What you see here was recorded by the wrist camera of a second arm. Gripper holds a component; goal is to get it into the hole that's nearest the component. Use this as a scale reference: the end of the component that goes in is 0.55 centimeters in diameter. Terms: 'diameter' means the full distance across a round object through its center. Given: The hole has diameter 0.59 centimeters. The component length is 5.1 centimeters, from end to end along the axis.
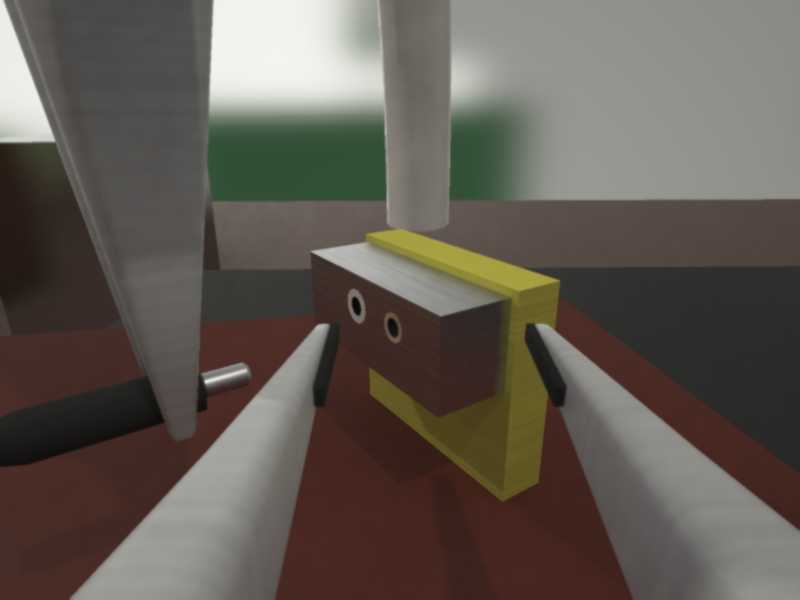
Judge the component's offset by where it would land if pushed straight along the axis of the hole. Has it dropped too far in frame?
Yes

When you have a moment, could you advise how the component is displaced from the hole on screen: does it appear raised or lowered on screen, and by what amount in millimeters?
Lowered, 2 mm

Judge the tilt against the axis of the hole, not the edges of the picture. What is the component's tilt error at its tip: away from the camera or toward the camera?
The tip is off by 2.0° toward the camera.

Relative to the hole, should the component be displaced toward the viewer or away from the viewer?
Away from the viewer
